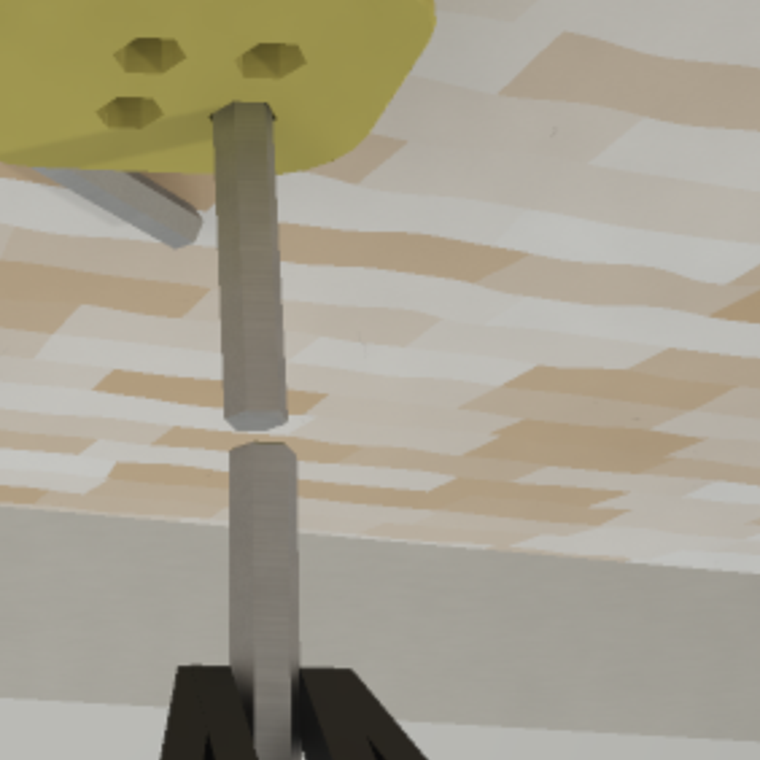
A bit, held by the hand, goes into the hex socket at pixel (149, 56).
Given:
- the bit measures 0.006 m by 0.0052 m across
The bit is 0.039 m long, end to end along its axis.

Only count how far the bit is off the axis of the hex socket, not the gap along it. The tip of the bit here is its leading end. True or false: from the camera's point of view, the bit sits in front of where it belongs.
False

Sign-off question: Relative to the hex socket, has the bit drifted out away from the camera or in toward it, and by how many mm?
Out away from the camera, 5.6 mm

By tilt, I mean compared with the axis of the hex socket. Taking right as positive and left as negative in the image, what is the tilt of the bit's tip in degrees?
2°

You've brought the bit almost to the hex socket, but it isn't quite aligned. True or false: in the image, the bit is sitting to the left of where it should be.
False

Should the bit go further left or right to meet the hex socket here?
left

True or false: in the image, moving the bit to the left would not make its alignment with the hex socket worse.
True
